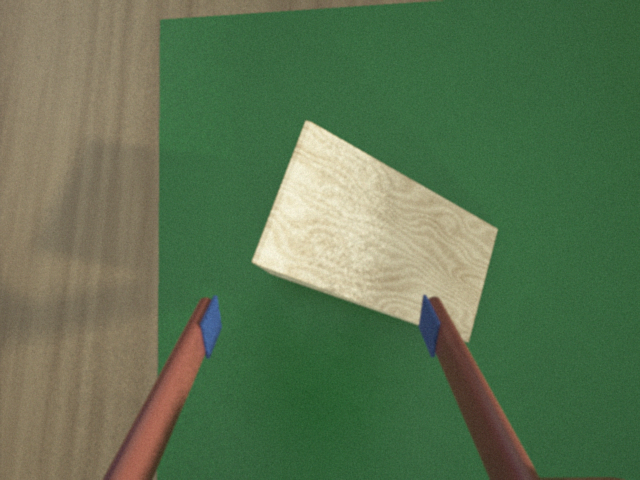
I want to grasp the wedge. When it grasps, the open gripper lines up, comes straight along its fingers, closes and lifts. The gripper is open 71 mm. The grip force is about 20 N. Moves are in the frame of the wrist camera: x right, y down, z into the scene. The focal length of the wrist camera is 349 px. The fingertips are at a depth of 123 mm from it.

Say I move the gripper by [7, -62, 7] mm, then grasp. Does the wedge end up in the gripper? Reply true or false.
false

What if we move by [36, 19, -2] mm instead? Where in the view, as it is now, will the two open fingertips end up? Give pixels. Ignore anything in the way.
[320, 367] and [523, 366]
